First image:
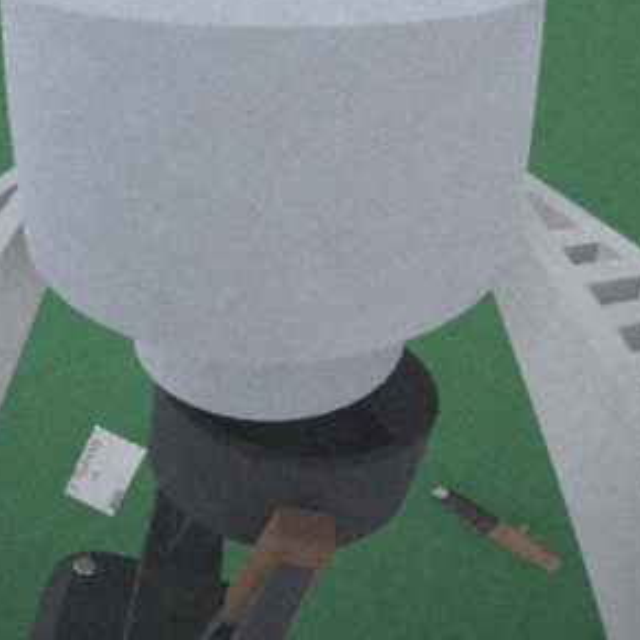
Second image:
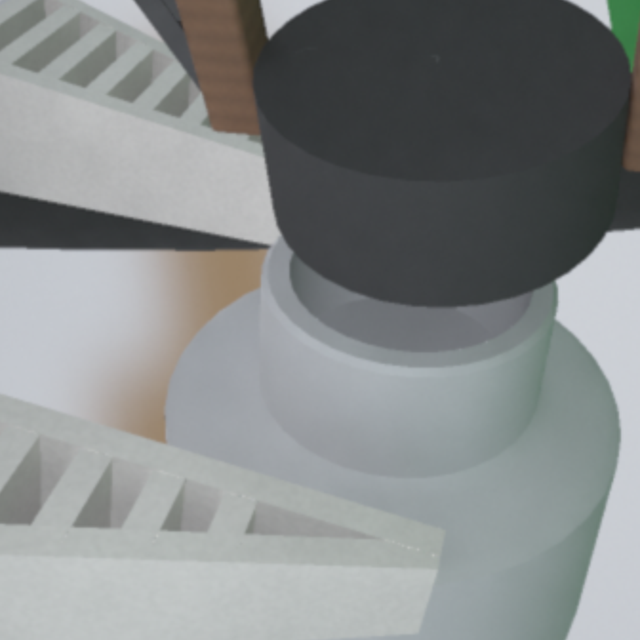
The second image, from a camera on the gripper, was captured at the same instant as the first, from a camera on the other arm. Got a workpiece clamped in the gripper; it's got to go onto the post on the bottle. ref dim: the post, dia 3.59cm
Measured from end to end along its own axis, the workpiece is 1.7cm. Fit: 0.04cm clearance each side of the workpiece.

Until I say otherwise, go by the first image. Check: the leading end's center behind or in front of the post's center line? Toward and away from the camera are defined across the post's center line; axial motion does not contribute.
behind
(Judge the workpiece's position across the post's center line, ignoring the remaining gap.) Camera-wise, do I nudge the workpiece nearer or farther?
nearer
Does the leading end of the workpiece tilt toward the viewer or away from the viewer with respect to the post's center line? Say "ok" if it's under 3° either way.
away
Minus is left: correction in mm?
-4.6 mm
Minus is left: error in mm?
4.6 mm
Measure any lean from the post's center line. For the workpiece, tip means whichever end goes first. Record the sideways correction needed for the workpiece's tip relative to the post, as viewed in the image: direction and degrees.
Left, 9°
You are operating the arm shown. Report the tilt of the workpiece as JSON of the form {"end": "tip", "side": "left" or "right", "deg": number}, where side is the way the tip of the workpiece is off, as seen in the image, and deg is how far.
{"end": "tip", "side": "right", "deg": 9}
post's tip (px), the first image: (268, 331)
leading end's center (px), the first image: (301, 373)
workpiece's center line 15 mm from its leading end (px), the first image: (282, 446)
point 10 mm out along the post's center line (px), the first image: (268, 384)
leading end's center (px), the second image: (445, 185)
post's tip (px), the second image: (412, 271)
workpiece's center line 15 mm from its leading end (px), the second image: (442, 80)
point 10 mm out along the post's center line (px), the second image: (420, 202)
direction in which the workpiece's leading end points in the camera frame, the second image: [0.00, 0.77, 0.64]
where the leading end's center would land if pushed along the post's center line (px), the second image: (436, 253)
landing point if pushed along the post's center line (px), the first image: (303, 321)
